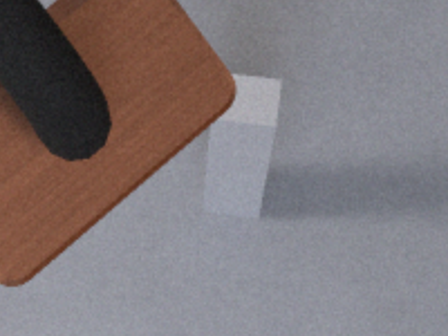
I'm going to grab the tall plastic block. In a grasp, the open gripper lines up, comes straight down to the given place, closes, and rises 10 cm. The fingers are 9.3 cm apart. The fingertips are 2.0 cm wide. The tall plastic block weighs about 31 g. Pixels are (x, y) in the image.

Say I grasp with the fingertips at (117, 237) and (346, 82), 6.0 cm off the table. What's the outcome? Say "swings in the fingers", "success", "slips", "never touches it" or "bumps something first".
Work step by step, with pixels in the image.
Way in: clear.
The fingers overlap it by 5.0 cm from their tips.
Width at the pads: 2.5 cm
Once gripped, the pads press on it head-on.
Weight: about 31 g
Center of mass: (239, 150), 0.2 cm horizontally from the middle of where it's gripped
The pads can hold that.
Answer: success
